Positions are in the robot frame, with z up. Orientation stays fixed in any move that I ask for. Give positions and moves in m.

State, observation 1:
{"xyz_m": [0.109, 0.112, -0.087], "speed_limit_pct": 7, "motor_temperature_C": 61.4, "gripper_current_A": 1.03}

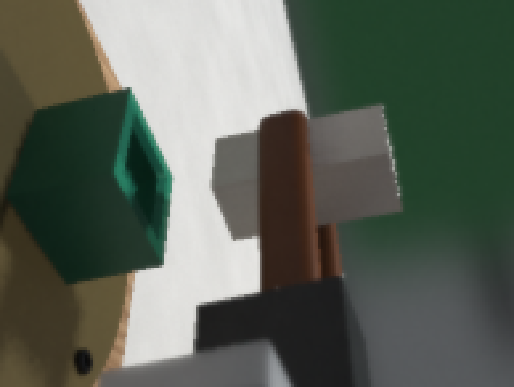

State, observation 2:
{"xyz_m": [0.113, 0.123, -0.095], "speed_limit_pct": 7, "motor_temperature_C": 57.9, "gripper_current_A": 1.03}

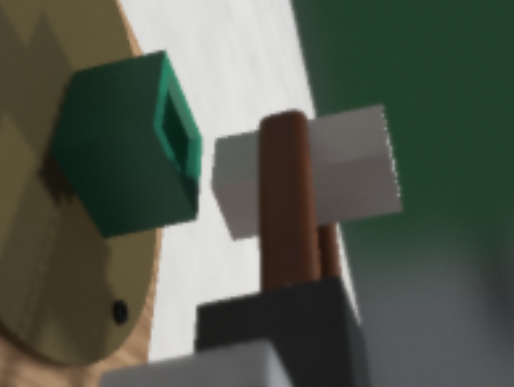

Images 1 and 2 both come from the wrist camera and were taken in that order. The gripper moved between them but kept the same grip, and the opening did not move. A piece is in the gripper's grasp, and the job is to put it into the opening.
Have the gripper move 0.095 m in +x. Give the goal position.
[0.208, 0.123, -0.095]
